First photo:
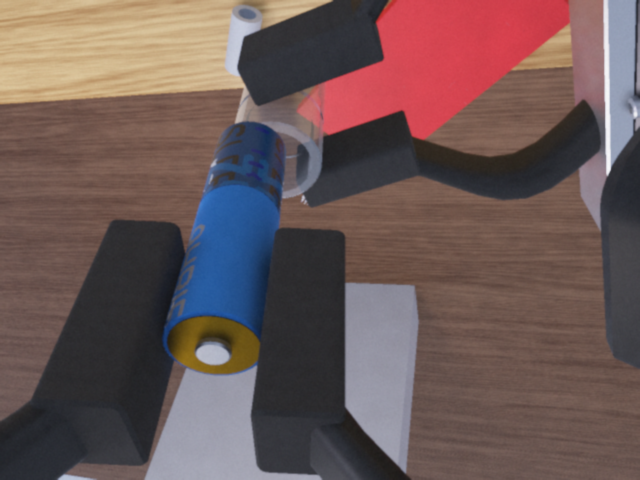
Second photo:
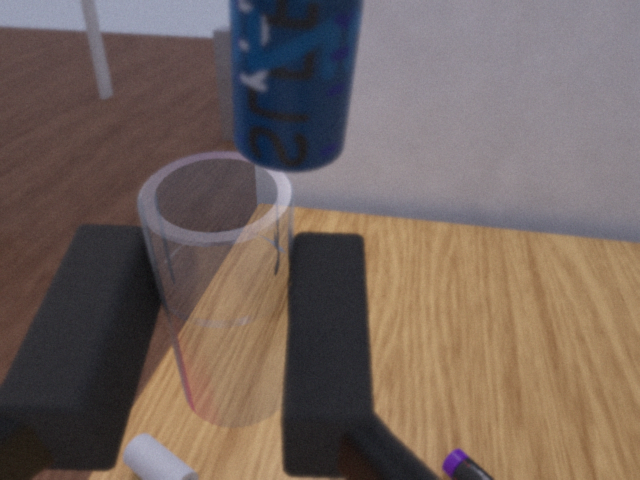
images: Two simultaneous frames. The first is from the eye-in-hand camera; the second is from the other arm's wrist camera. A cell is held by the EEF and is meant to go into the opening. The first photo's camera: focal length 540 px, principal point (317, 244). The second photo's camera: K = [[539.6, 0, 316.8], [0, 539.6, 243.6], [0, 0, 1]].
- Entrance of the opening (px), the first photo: (274, 163)
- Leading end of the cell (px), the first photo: (251, 151)
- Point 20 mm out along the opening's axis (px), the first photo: (265, 222)
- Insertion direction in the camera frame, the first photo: [0.04, -0.71, 0.70]
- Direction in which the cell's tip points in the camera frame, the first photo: [0.01, -0.67, 0.75]
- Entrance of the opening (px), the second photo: (216, 192)
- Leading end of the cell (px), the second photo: (289, 140)
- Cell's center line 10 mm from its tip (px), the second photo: (293, 68)
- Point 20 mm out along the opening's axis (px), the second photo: (200, 54)
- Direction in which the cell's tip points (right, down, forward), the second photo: [-0.08, 0.70, 0.71]
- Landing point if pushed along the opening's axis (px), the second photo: (289, 197)
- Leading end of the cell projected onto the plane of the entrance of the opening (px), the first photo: (256, 126)
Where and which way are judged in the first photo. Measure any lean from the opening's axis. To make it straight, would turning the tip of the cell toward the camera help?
Yes
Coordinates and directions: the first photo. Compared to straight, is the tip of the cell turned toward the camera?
No
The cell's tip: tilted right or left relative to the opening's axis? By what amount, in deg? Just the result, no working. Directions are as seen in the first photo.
Left, 1°
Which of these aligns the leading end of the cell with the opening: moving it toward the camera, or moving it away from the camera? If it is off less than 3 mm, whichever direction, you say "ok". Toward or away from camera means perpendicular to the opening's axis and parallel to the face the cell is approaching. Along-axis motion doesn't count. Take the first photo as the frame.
Away
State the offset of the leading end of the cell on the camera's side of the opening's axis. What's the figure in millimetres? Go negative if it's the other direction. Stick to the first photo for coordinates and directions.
+8.9
